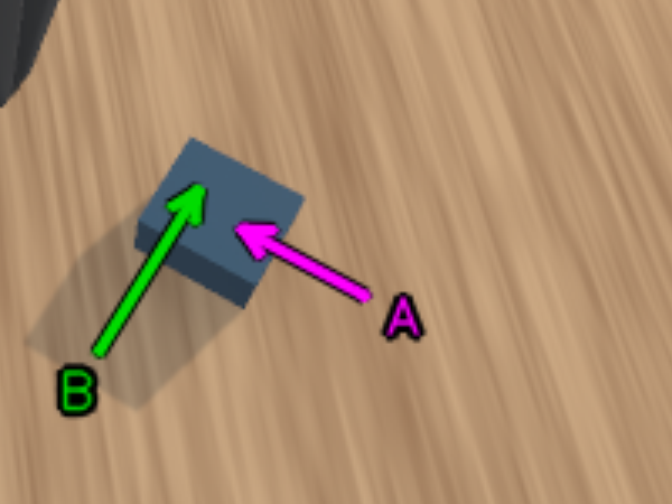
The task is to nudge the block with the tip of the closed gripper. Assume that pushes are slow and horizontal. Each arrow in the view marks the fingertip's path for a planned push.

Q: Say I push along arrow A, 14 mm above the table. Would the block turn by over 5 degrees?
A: No.
